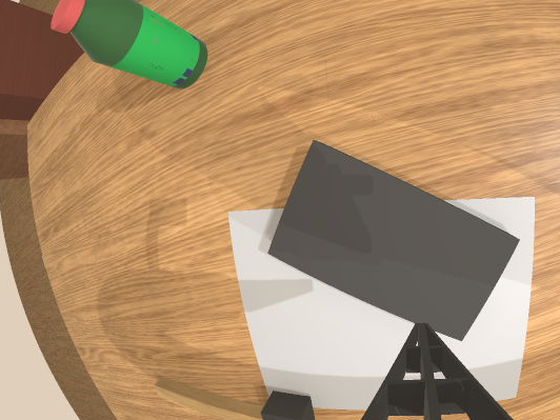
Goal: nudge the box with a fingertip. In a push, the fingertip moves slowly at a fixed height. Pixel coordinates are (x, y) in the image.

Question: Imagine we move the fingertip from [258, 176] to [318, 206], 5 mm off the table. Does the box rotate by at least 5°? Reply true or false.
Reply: false
